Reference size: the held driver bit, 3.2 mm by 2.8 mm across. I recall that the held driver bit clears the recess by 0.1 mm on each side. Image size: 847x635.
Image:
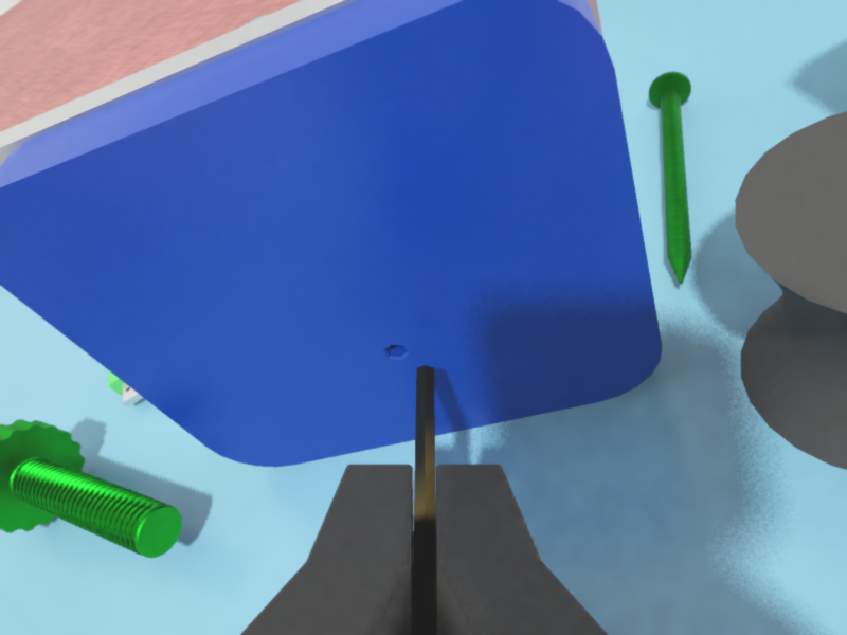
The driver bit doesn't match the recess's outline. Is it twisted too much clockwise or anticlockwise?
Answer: clockwise
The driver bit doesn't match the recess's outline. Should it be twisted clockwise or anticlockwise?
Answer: anticlockwise
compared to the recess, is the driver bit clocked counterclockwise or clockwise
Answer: clockwise
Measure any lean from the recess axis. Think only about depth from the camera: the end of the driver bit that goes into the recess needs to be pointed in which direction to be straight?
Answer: Away from the camera
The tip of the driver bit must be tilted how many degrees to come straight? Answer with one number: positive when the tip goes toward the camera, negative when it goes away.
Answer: -2°
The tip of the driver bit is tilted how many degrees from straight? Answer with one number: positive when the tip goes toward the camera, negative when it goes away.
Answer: +2°
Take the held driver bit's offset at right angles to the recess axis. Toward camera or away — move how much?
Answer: 2.1 mm away from the camera.
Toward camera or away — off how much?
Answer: 2.1 mm toward the camera.
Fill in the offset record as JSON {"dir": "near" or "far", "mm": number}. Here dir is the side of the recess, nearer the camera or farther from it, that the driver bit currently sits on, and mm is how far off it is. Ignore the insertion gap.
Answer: {"dir": "near", "mm": 2.1}
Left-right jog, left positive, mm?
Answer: 4.7 mm
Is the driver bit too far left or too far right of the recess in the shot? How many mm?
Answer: Right, 4.7 mm
